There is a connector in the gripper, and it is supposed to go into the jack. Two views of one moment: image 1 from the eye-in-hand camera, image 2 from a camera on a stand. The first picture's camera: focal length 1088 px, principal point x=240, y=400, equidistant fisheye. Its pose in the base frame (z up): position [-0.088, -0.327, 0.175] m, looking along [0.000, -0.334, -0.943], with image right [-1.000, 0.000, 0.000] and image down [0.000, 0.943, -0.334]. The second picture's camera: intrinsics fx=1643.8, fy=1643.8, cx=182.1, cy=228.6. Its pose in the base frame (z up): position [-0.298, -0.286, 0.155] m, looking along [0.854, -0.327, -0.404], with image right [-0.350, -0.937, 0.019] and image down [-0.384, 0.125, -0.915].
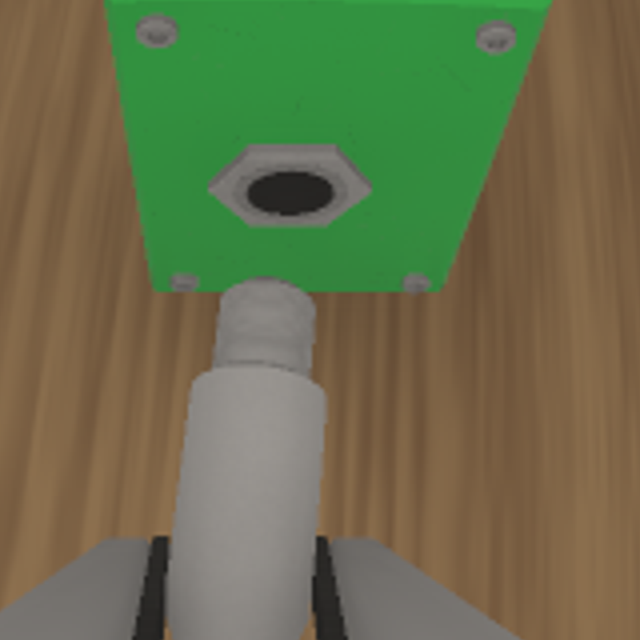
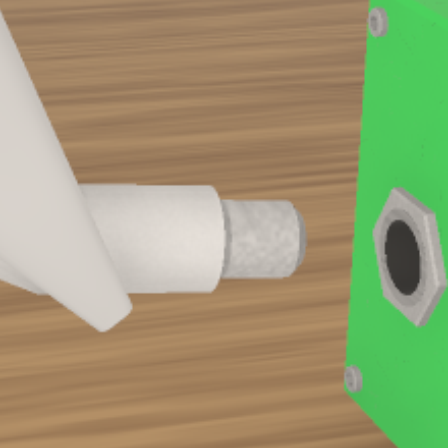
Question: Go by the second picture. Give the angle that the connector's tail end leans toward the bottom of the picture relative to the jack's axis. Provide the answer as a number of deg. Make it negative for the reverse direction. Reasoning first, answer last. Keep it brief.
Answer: Tip at x=296, y=238
20 mm back along its center line: x=169, y=238
If it were straight, that would be at x=173, y=256
The difference has a component of 17.7 px toward the top of the picture
At about 6.77 px/mm, that's 17.7 / 6.77 = 2.6 mm
Its tail end leans asin(2.6 / 20) = 7° that way, so its tip points toward the bottom of the picture
Answer: -7
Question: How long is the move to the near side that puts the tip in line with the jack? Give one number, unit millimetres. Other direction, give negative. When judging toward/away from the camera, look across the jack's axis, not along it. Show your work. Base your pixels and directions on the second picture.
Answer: The second picture: tip at x=296, y=238, jack at x=402, y=257
The first picture: tip at x=269, y=293, jack at x=290, y=193
Let g be the gap along the axis, d the offset away from the second picture's camera, and s the offset downward in the second picture
s ≈ -5.1 mm
In the second picture it looks 15.3 mm out along the axis: 0.89 g + 0.45 d = 15.3
In the first picture it looks -2.9 mm across the axis (right is positive): -0.91 d + 0.4 s = -2.9
Solving: g = 16.7 mm, d = 0.9 mm
Answer: 0.9
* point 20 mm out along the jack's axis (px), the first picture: x=293, y=332
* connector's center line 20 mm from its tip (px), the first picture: x=253, y=443
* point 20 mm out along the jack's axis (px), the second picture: x=283, y=274
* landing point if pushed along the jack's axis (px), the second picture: x=395, y=225
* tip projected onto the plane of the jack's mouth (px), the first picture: x=267, y=177
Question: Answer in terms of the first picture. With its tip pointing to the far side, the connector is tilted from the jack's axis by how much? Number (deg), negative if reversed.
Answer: 6
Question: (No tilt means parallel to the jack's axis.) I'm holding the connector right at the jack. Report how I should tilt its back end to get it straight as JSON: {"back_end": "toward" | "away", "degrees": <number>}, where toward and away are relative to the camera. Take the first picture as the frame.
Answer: {"back_end": "away", "degrees": 6}
